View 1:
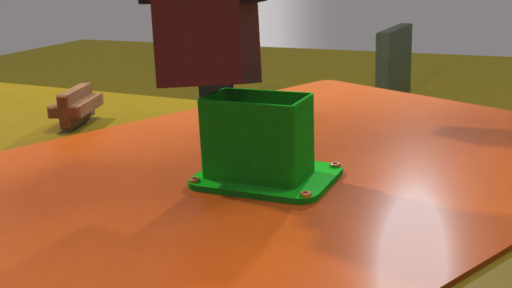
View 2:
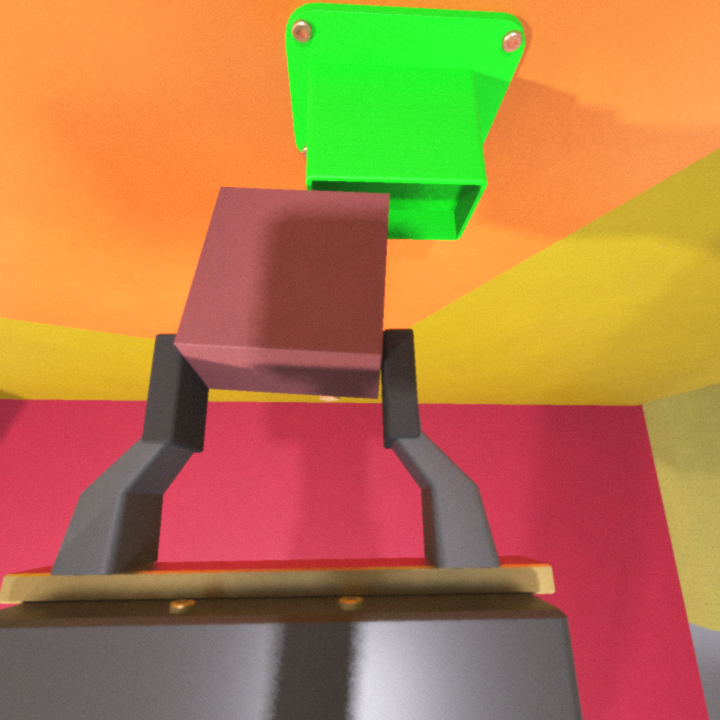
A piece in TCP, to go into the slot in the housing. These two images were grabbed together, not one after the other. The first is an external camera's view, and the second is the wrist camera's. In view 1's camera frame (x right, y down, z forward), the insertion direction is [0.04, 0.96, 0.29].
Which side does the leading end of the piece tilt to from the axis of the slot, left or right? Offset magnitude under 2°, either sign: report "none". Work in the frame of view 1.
none

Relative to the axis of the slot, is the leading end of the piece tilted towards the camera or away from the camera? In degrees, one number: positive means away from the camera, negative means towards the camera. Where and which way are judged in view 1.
-11

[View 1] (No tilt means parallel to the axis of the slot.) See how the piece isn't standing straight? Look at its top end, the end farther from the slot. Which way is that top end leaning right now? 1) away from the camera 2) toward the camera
1

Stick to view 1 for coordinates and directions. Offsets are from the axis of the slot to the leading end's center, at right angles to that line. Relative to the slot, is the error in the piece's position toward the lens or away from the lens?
Away from the lens

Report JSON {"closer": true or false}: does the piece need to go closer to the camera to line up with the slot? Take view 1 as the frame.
{"closer": true}

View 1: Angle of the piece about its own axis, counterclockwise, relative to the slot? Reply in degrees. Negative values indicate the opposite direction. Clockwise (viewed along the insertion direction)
4

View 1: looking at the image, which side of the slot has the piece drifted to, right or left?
left

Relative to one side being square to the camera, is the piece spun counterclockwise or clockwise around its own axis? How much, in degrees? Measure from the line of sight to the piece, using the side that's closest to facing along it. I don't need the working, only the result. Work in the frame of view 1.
25° clockwise

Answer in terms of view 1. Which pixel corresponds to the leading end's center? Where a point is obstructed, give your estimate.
(209, 85)

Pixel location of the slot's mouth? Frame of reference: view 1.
(255, 96)

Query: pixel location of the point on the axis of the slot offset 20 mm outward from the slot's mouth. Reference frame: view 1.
(254, 59)

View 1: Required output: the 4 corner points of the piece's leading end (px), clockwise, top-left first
(156, 88), (180, 86), (262, 82), (243, 83)

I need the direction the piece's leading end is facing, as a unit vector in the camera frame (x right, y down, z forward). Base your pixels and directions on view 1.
[0.06, 0.99, 0.11]

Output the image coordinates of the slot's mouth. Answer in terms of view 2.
(391, 212)

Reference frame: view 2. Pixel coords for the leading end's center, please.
(309, 223)

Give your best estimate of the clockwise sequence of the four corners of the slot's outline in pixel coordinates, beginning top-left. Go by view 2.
(311, 180), (482, 184), (456, 238), (314, 235)

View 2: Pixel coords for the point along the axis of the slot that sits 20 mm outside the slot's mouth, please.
(394, 265)

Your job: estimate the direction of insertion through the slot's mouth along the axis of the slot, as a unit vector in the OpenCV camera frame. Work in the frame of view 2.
[-0.02, -0.96, 0.29]

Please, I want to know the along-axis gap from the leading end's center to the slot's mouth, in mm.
4.6

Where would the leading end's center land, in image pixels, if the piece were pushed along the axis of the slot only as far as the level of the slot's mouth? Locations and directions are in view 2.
(309, 211)

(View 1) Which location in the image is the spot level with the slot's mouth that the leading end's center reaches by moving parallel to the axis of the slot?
(210, 93)
